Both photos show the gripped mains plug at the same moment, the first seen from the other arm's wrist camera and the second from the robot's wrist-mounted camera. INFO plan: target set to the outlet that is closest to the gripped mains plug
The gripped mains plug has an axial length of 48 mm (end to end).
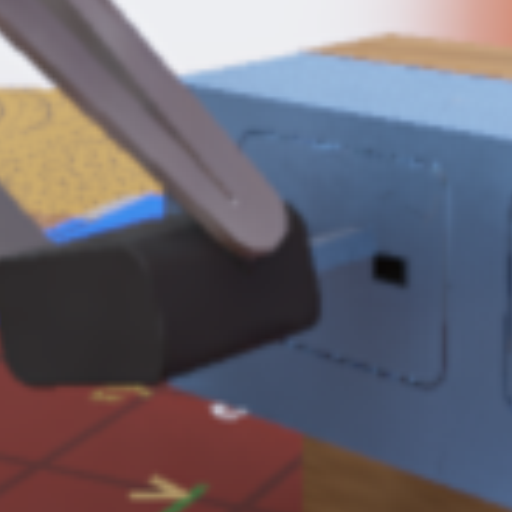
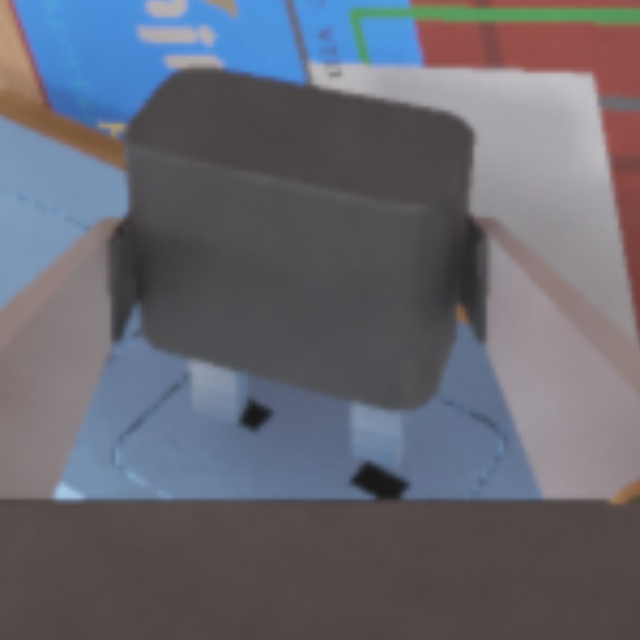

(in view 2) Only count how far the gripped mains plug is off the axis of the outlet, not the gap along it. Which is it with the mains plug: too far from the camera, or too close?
Too close to the camera, 2.7 mm.

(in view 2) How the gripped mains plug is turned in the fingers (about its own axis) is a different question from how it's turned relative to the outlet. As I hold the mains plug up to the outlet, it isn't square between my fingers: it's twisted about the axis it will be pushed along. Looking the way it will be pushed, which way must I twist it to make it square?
Counterclockwise

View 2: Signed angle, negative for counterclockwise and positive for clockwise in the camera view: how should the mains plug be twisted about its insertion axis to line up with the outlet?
15°

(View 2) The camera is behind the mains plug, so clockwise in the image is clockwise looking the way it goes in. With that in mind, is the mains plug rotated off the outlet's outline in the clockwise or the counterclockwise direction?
It's rotated off in the counterclockwise direction.

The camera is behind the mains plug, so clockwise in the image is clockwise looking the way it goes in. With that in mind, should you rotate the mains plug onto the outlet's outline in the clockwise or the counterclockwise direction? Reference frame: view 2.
Rotate it in the clockwise direction.

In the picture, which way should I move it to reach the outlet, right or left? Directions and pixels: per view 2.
right

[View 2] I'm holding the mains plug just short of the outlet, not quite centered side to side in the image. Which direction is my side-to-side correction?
Rightward.
